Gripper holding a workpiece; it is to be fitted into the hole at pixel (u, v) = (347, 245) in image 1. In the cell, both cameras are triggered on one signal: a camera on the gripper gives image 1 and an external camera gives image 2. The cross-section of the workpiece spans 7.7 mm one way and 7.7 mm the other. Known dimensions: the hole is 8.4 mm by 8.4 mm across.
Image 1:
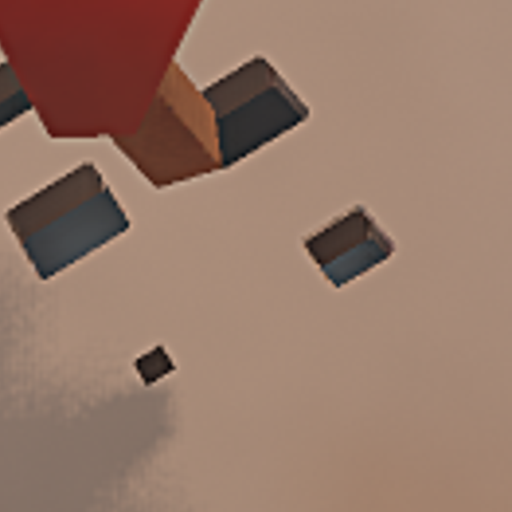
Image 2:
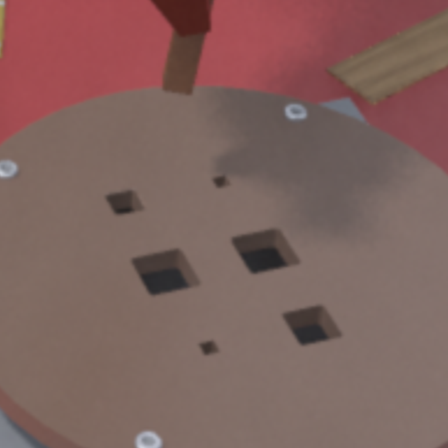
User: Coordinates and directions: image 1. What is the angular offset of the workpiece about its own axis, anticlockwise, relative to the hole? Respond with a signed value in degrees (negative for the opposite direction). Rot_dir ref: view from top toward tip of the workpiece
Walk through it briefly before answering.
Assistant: Across its tip, its midline runs from [152, 159] to [219, 139]
Matched to the hole, that would run from [156, 171] to [214, 127]
So it's rolled about 24° clockwise
=> -24
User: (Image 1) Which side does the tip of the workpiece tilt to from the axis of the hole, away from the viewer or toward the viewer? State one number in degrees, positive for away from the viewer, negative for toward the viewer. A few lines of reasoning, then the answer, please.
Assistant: If it were straight, the workpiece would be seen about 42° from end-on
It's seen about 36° from end-on
Its top leans 42 - 36 = 6° toward the viewer, so its tip points away from the viewer
=> 6
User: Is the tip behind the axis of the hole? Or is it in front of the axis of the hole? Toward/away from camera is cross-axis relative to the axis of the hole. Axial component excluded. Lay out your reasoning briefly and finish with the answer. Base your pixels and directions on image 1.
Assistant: Image 1: tip at [185, 149], hole at [347, 245]
Image 2: tip at [176, 86], hole at [125, 201]
Let g be the gap along the axis, d the offset away from image 1's camera, and s the offset to the right in image 1
s ≈ -12.0 mm
In image 1 it looks 15.7 mm out along the axis: 0.6 g + 0.8 d + 0.04 s = 15.7
In image 2 it looks 31.0 mm out along the axis: 0.74 g - 0.64 d - 0.19 s = 31.0
Solving: g = 34.2 mm, d = -5.4 mm
=> In front
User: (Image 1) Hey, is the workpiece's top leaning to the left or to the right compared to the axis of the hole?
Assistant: Left
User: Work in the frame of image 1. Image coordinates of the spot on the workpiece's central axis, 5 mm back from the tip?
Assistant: [167, 127]
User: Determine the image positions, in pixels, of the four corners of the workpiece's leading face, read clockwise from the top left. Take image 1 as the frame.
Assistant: [149, 129], [214, 109], [223, 170], [156, 190]
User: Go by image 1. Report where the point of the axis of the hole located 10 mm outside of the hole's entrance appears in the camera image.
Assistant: [327, 198]
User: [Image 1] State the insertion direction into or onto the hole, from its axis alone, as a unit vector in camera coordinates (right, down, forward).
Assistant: [0.40, 0.63, 0.67]
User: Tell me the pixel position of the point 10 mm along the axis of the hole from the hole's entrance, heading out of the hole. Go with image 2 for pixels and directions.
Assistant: [128, 173]
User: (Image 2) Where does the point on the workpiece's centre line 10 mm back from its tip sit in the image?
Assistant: [184, 53]
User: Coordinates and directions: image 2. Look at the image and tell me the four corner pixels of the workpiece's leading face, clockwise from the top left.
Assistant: [162, 76], [191, 81], [191, 96], [161, 91]
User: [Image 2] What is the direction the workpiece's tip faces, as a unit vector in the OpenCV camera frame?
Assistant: [-0.13, 0.85, 0.51]
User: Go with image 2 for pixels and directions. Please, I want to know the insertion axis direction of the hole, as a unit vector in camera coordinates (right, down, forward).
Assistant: [-0.02, 0.78, 0.63]
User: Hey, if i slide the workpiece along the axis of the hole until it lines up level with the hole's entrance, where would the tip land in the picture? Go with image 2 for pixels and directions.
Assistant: [164, 184]
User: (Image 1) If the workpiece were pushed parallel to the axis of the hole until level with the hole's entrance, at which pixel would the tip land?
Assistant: [272, 319]
